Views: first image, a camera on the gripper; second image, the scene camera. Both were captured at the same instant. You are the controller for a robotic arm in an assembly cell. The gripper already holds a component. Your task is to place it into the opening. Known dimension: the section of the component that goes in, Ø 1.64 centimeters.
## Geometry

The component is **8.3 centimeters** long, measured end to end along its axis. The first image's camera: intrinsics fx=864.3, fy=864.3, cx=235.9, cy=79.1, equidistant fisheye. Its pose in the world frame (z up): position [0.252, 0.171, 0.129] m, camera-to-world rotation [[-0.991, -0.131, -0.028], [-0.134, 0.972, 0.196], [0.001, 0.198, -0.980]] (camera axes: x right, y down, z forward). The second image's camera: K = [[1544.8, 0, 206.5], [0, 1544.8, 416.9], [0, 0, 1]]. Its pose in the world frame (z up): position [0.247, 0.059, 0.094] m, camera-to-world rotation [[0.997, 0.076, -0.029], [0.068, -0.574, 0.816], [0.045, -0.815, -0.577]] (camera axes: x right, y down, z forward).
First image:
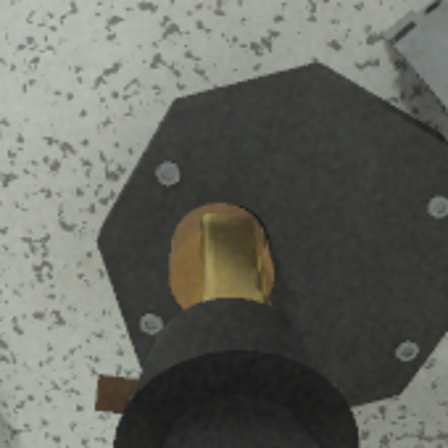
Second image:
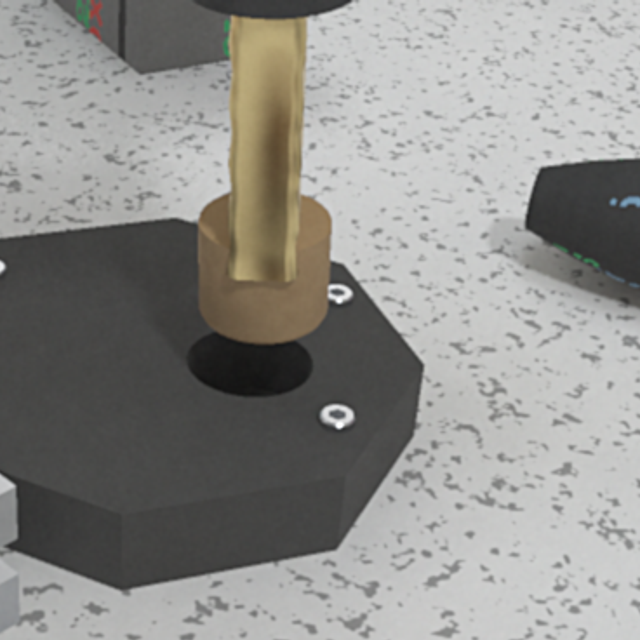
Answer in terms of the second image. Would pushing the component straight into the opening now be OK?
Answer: No. Swing the component's rear end 3 degrees to the right, pivoting on its leading end. Shift the component 1 mm to the left and 4 mm further from the camera. Then guide it straight in.
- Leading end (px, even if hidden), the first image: x=219, y=247
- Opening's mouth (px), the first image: x=223, y=246
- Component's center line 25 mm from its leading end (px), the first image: x=224, y=309
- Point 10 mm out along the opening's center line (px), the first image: x=223, y=268
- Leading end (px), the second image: x=263, y=309
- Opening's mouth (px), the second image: x=249, y=361
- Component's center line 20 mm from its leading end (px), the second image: x=266, y=168
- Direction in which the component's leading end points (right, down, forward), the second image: [0.00, 0.80, 0.60]
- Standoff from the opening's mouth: 11 mm
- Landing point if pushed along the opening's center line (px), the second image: x=257, y=379
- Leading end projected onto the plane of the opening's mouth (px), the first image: x=220, y=224
